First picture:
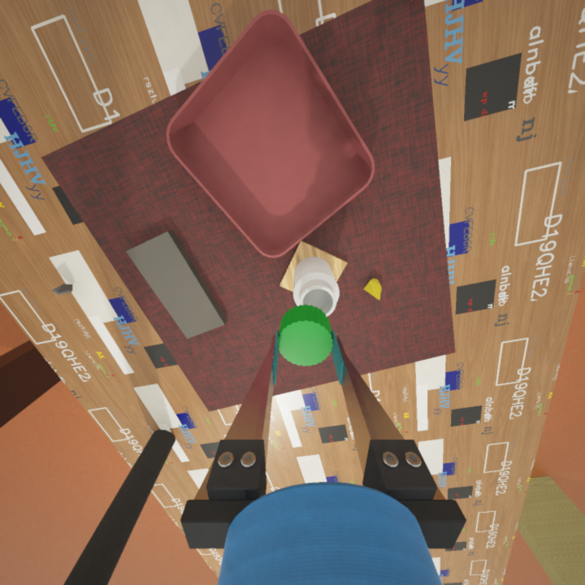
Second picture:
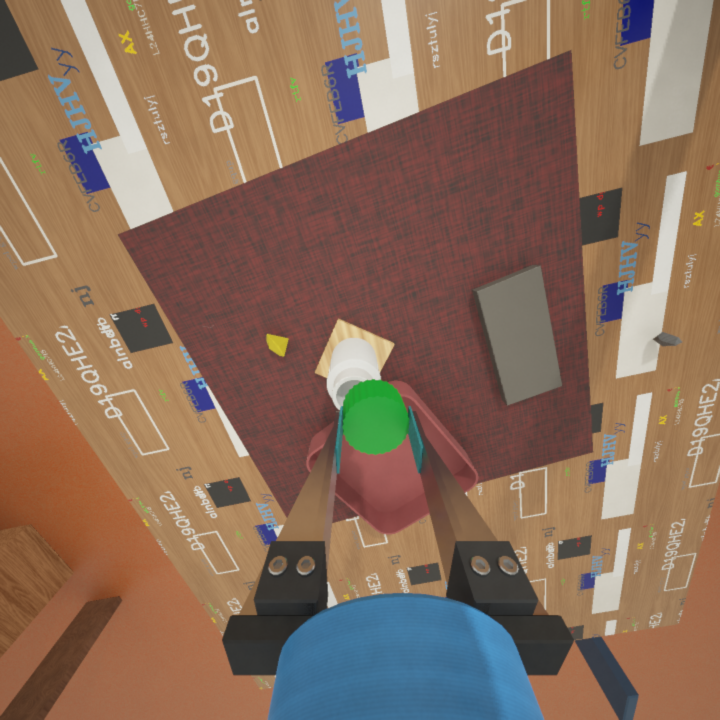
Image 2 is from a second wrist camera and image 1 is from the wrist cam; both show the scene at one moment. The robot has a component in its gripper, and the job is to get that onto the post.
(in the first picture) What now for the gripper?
Shift the component 13.4 mm right and 6.0 mm to the near side. Then slide it straight on.
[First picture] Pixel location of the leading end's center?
(305, 326)
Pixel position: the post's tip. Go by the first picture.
(317, 302)
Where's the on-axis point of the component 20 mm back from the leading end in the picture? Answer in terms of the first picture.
(305, 340)
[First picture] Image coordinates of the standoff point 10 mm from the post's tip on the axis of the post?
(318, 307)
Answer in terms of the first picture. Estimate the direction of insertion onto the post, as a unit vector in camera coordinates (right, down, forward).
[0.02, -0.39, 0.92]
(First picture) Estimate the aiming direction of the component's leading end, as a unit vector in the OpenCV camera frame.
[0.05, -0.41, 0.91]
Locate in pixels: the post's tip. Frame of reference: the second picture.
(354, 396)
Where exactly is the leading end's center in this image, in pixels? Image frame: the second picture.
(372, 406)
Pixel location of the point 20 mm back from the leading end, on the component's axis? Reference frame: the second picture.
(375, 422)
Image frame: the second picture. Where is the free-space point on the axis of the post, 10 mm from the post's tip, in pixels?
(354, 402)
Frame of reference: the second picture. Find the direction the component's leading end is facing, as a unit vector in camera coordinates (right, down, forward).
[-0.05, -0.34, 0.94]
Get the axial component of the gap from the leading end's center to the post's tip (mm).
29.0 mm
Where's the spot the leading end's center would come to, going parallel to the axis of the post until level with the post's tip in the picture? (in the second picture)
(370, 387)
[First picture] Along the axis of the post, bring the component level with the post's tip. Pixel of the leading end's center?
(304, 310)
